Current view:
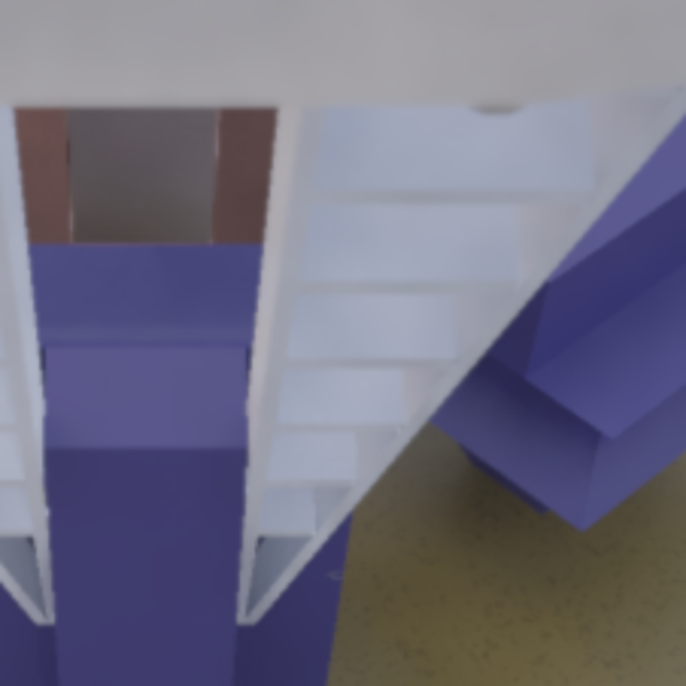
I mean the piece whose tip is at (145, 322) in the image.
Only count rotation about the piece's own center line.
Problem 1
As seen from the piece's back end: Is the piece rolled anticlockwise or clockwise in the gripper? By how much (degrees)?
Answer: 0°
